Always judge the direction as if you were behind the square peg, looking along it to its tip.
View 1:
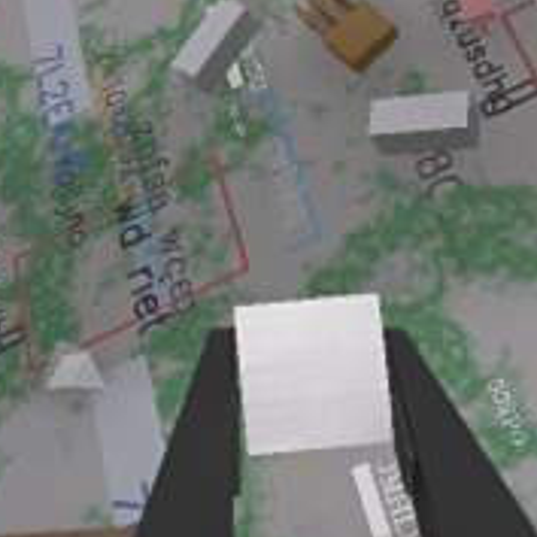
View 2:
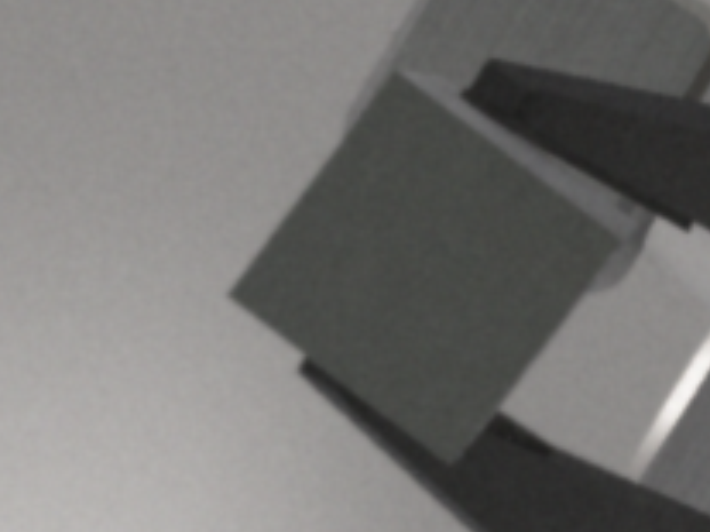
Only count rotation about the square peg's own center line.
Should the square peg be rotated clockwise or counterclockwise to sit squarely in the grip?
Clockwise
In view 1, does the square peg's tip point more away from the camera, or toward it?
Away
